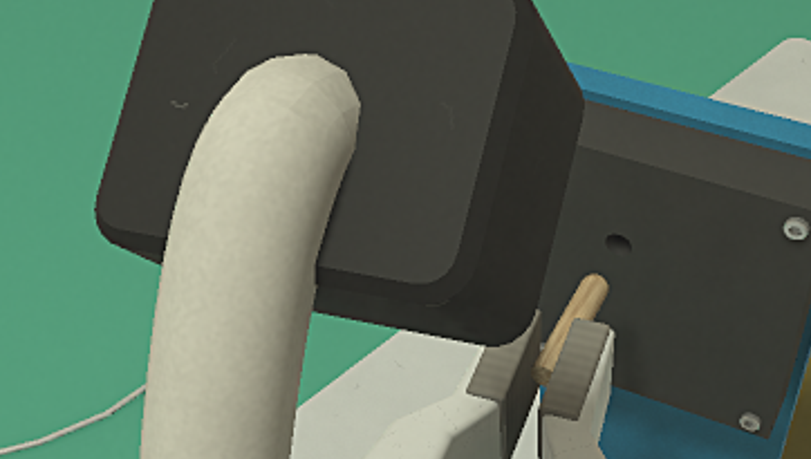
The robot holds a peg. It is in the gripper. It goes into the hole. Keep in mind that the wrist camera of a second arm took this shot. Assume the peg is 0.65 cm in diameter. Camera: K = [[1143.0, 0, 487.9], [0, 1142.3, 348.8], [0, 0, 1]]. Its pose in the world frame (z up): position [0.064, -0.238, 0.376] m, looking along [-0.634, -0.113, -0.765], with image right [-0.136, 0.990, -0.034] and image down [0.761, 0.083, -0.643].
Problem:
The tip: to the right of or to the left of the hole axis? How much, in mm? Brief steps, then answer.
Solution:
Tip at (599, 279), hole at (618, 245)
Gap along the axis ≈ 12.2 mm
Pushed straight in, it lands at (618, 245)
Its miss has a component of 0.3 px to the right
Scale that way ≈ 4.22 px/mm
Offset = 0.3 / 4.22 = 0.1 mm
So: 0.1 mm right

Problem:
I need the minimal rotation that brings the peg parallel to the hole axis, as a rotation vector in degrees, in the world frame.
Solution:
[0, 0, 0]

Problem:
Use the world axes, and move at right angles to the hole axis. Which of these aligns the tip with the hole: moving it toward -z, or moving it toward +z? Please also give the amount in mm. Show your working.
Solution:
Move to the right ≈ -0.1 mm, along [0.29, 0.91, -0.31]
Move further from the camera ≈ 0.0 mm, along [-0.09, -0.29, -0.95]
z: -0.1 × -0.31 + 0.0 × -0.95 = 0.0 mm
So: 0.0 mm

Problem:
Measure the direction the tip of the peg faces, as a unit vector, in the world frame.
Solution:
[-0.95, 0.31, 0.00]

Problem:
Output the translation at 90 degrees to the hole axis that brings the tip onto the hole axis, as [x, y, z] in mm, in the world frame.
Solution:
[0.0, -0.1, 0.0]
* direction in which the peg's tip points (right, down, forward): [0.43, -0.70, 0.57]
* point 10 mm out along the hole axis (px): (602, 273)
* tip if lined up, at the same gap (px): (599, 279)
